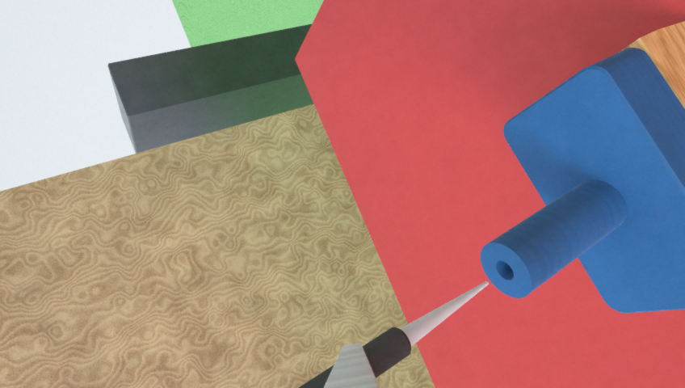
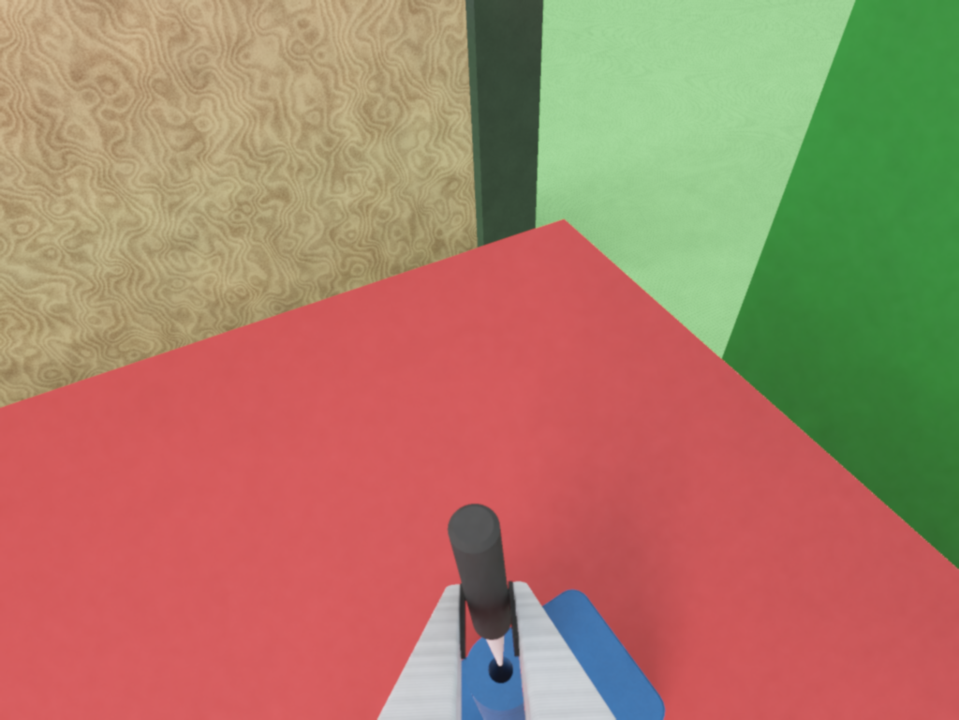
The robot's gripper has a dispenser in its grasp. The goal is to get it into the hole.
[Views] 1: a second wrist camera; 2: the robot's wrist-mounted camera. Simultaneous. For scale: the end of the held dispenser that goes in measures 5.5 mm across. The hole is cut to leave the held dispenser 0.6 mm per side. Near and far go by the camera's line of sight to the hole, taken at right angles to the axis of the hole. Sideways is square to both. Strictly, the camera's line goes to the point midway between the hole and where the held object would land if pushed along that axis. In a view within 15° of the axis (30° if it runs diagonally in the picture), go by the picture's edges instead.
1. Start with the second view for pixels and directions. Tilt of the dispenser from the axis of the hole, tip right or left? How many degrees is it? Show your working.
Tip at (500, 663)
50 mm back along its center line: (486, 592)
If it were straight, that would be at (480, 591)
The difference has a component of 6.2 px right
At about 5.23 px/mm, that's 6.2 / 5.23 = 1.2 mm
Its back end leans asin(1.2 / 50) = 1° that way, so its tip points left
Answer: left, 1°
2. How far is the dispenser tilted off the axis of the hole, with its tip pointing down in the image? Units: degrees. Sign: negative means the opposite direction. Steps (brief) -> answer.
Tip at (500, 663)
50 mm back along its center line: (486, 592)
If it were straight, that would be at (480, 591)
The difference has a component of 1.3 px down in the image
At about 5.29 px/mm, that's 1.3 / 5.29 = 0.2 mm
Its back end leans asin(0.2 / 50) = 0° that way
Answer: 0
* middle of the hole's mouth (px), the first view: (504, 270)
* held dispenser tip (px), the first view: (487, 282)
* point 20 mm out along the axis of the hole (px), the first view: (458, 302)
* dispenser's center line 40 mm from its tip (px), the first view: (383, 352)
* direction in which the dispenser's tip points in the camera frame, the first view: [0.82, -0.37, 0.43]
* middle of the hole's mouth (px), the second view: (500, 669)
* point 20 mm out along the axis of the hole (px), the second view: (494, 647)
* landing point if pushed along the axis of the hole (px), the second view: (502, 672)
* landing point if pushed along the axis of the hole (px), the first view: (506, 269)
